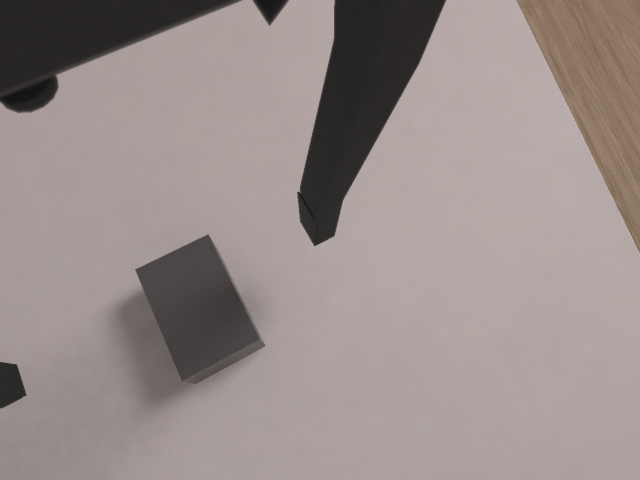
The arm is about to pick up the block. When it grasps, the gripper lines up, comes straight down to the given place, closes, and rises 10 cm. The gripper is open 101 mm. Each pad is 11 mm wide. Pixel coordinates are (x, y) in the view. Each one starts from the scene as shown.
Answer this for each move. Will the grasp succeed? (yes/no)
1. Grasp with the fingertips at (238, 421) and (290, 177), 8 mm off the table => no
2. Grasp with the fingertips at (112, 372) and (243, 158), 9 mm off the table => no
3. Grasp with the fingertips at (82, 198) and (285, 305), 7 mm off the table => no
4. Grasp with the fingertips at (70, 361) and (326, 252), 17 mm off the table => yes
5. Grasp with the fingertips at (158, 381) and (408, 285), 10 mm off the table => no
